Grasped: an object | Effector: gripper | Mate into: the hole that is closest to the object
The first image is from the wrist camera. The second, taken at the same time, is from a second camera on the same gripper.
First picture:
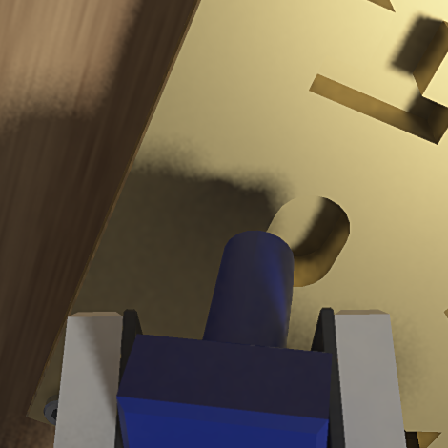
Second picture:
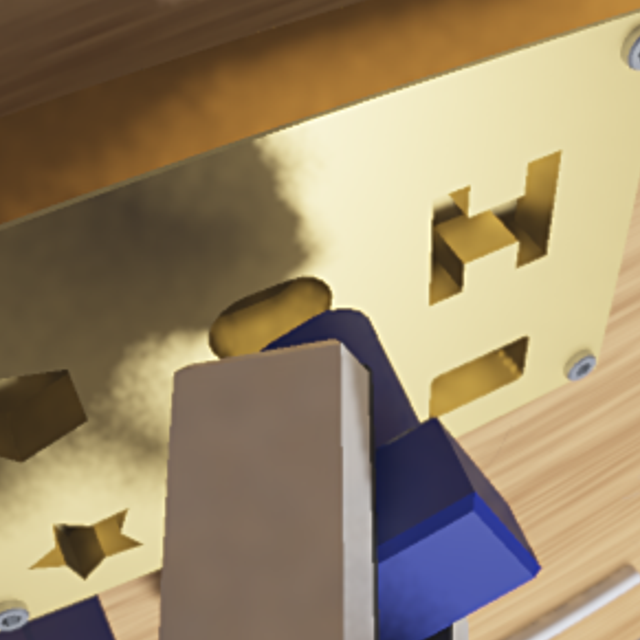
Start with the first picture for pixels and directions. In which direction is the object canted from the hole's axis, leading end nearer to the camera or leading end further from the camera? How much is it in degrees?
7° nearer
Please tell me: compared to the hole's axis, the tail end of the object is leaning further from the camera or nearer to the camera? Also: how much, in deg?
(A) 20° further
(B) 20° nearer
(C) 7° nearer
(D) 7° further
D
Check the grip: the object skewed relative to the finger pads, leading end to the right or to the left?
right
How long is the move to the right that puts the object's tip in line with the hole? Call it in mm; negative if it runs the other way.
6.5
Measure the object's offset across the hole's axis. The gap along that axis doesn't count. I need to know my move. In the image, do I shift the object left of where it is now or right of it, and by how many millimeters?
Right of it, 6.5 mm
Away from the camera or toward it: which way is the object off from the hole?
toward
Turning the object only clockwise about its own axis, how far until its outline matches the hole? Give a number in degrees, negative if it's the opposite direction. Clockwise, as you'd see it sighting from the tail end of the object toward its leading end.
24
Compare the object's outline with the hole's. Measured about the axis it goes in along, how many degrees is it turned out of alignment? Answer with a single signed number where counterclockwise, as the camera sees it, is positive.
+24 degrees
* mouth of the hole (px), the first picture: (303, 242)
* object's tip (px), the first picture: (258, 273)
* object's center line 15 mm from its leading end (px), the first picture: (243, 354)
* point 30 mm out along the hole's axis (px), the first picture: (311, 380)
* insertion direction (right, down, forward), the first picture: [0.05, -0.46, 0.89]
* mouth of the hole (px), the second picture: (271, 320)
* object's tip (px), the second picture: (311, 351)
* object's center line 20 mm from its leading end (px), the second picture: (371, 493)
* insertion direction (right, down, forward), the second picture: [-0.45, -0.60, 0.67]
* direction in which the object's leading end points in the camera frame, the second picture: [-0.31, -0.61, 0.73]
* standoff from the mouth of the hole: 12.4 mm
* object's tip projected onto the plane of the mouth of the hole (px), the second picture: (266, 280)
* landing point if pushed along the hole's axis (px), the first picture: (259, 225)
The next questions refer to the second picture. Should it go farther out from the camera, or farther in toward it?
Farther out from the camera, 7.0 mm.
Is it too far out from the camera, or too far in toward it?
Too far in toward the camera, 7.0 mm.
